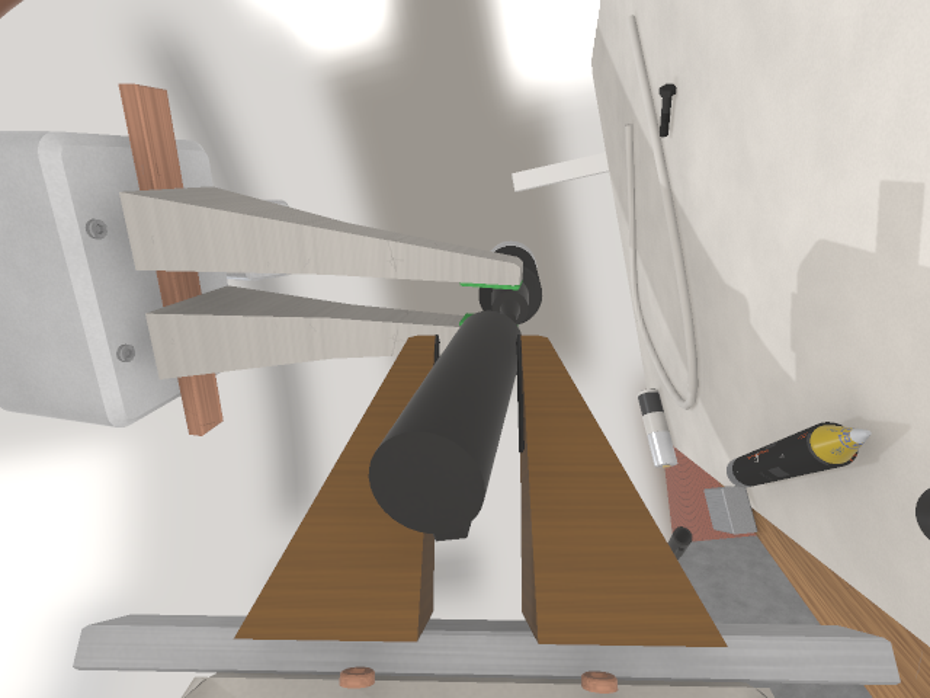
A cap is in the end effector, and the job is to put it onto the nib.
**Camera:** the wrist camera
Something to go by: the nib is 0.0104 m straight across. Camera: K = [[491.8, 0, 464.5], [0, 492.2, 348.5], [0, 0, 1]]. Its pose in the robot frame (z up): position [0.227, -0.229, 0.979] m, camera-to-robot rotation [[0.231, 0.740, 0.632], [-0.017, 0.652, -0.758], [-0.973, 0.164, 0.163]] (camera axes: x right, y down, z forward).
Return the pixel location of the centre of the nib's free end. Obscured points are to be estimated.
(509, 319)
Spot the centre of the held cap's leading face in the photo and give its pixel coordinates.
(489, 342)
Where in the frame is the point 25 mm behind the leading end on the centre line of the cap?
(468, 390)
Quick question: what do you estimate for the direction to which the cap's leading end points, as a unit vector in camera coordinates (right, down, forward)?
[0.20, -0.34, 0.92]
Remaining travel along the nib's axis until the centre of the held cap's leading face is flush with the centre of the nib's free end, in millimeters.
11.0 mm
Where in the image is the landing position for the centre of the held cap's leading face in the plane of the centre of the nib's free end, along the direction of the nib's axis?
(491, 327)
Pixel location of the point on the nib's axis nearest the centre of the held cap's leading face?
(509, 334)
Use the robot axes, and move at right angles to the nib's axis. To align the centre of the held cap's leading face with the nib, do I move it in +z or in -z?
-z
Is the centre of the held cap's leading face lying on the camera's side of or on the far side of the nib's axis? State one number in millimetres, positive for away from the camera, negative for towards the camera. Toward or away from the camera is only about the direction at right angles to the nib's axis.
2.2
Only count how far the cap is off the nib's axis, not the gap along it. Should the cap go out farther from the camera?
No
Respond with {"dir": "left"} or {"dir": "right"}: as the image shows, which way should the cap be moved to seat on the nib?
{"dir": "right"}
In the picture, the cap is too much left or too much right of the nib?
Too much left
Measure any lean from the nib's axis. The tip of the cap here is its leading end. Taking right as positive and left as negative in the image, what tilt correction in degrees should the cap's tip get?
-6°
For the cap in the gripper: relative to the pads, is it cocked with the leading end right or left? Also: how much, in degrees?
10 deg right
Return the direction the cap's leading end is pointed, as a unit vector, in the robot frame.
[0.37, -0.92, -0.10]
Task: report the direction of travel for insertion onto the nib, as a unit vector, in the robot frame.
[0.35, -0.94, 0.01]
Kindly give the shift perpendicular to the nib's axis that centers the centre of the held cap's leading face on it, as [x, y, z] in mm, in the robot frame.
[-1.0, -0.4, -4.7]
